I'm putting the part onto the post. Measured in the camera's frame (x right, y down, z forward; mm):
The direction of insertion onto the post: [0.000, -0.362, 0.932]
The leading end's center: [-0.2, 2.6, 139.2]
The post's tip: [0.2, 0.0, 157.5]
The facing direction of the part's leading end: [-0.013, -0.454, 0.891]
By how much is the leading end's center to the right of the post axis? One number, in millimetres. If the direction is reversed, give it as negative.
-0.4
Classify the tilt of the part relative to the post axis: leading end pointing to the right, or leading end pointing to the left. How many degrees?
1 degree left
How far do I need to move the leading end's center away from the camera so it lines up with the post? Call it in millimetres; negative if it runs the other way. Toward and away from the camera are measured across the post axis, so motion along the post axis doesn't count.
4.1
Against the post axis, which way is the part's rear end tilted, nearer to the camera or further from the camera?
Further
